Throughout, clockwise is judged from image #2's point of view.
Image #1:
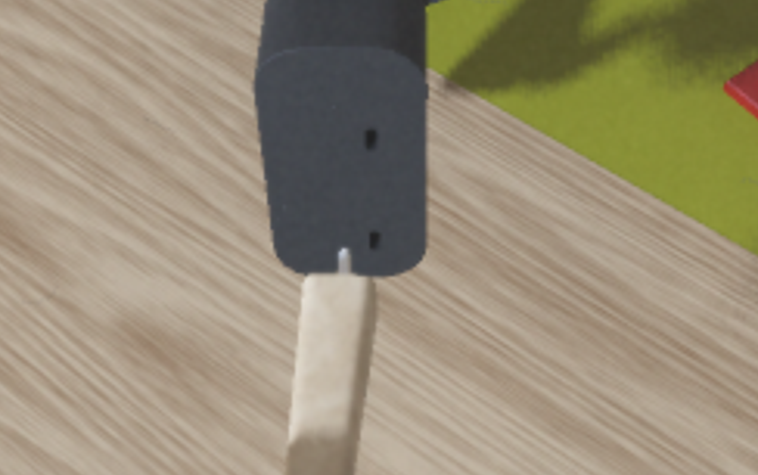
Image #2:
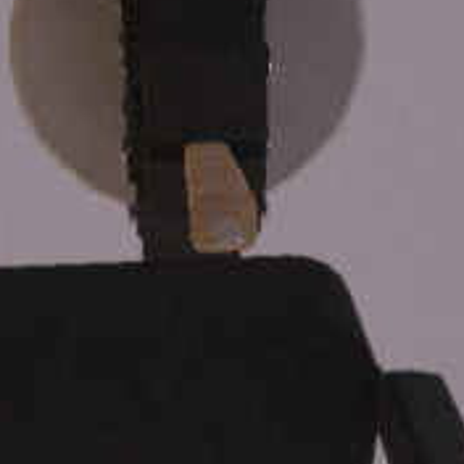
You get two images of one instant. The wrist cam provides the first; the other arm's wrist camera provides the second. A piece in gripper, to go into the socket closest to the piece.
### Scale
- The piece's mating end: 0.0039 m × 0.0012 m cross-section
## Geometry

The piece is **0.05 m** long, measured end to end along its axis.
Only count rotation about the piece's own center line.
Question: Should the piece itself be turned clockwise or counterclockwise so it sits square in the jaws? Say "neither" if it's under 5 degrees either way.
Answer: neither
